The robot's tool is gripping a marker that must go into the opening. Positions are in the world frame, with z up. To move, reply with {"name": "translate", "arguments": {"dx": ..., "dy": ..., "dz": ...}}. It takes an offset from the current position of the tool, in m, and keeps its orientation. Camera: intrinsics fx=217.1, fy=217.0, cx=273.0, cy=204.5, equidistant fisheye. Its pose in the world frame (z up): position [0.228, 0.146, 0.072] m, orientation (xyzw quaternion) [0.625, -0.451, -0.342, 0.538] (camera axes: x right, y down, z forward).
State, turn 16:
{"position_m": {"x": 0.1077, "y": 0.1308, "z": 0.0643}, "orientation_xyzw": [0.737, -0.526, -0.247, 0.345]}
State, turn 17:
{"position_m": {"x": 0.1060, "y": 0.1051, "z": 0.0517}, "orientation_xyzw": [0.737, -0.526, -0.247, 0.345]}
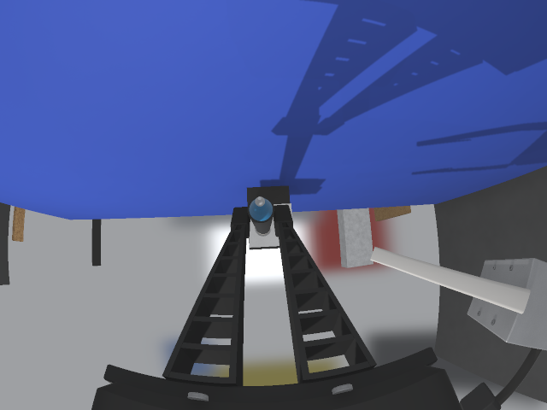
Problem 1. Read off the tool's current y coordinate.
0.1051
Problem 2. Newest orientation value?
[0.737, -0.526, -0.247, 0.345]
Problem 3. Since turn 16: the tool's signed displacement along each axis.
{"x": -0.0017, "y": -0.0257, "z": -0.0126}
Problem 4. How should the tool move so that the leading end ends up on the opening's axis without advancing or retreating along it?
{"name": "translate", "arguments": {"dx": 0.0000, "dy": 0.0001, "dz": 0.0000}}
